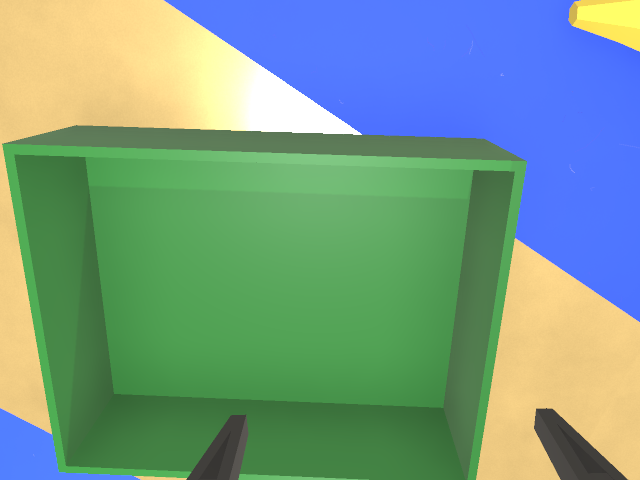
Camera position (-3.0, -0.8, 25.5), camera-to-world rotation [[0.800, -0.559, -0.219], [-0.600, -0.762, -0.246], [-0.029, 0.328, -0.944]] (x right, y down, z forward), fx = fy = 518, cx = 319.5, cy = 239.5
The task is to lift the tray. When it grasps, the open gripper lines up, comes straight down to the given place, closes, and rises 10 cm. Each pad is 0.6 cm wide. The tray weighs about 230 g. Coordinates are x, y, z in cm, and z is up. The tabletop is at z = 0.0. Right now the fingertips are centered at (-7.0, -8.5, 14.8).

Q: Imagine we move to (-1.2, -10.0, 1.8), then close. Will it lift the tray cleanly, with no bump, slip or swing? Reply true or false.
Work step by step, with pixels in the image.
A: Open fingertips: (406, 205) and (559, 199)
Their height above the table: 1.8 cm
Way in: clear.
The fingers overlap it by 4.2 cm from their tips.
Width at the pads: 0.4 cm
Once gripped, the pads press on it about 5° from head-on.
Weight: about 230 g
Center of mass: (274, 296), 11.1 cm horizontally from the middle of where it's gripped
The pads can hold that.
Answer: true

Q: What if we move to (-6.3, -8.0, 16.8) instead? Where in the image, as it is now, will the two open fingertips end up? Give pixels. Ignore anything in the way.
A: (244, 458) and (591, 451)

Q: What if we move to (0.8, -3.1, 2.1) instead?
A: (355, 52) and (525, 43)

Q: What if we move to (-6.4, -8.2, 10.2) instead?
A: (277, 318) and (494, 311)

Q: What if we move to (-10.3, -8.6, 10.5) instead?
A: (195, 392) and (402, 387)

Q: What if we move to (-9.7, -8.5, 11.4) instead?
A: (200, 394) and (420, 389)

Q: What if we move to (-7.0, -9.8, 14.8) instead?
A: (279, 458) and (560, 453)
